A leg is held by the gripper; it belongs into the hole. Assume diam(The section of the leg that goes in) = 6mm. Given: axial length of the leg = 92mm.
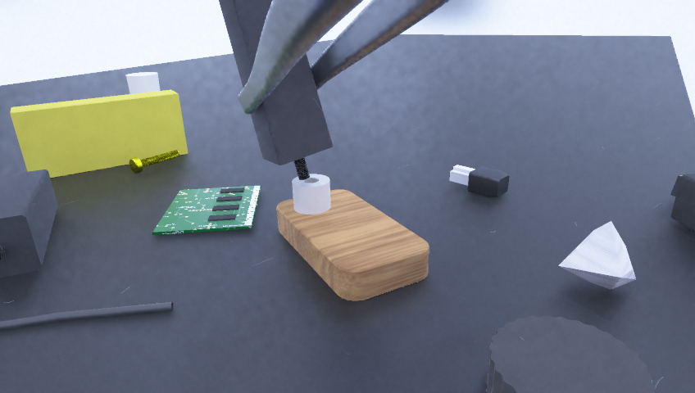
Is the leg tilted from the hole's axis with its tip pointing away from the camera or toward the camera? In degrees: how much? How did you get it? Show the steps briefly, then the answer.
If it were straight, the leg would be seen about 70° from end-on
It's seen about 74° from end-on
Its top leans 74 - 70 = 4° away from the camera, so its tip points toward the camera
=> Toward, 4°
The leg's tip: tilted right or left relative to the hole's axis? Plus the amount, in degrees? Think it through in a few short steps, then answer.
Tip at (304, 178)
50 mm back along its center line: (276, 79)
If it were straight, that would be at (297, 76)
The difference has a component of 21.8 px left
At about 2.16 px/mm, that's 21.8 / 2.16 = 10.1 mm
Its top leans asin(10.1 / 50) = 12° that way, so its tip points right
=> Right, 12°
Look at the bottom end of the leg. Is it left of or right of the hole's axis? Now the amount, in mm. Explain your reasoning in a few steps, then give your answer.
Tip at (304, 178), hole at (310, 180)
Gap along the axis ≈ 1.9 mm
Pushed straight in, it lands at (304, 181)
Its miss has a component of 6.2 px left
Scale that way ≈ 1.98 px/mm
Offset = 6.2 / 1.98 = 3.1 mm
=> Left, 3.1 mm
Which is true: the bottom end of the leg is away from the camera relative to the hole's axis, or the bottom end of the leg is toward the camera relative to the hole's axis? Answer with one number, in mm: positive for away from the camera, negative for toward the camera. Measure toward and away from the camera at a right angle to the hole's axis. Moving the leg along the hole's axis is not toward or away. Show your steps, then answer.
Tip at (304, 178), hole at (310, 180)
Gap along the axis ≈ 1.9 mm
Pushed straight in, it lands at (304, 181)
Its miss has a component of 1.1 px toward the camera
Scale that way ≈ 0.68 px/mm
Offset = 1.1 / 0.68 = 1.6 mm
=> -1.6
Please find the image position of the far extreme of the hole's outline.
(310, 177)
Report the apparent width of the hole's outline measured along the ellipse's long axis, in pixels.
14 px
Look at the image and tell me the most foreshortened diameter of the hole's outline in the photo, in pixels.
5 px
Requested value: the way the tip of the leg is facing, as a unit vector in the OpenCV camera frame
[0.23, 0.92, 0.33]
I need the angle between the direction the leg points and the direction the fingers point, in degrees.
71°
